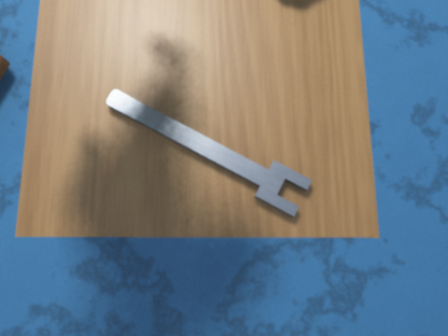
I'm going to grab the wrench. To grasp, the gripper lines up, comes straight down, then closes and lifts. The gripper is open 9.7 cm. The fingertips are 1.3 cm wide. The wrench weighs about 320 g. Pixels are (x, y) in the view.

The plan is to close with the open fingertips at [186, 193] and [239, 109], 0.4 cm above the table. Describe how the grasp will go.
It's held firmly, and lifts cleanly.
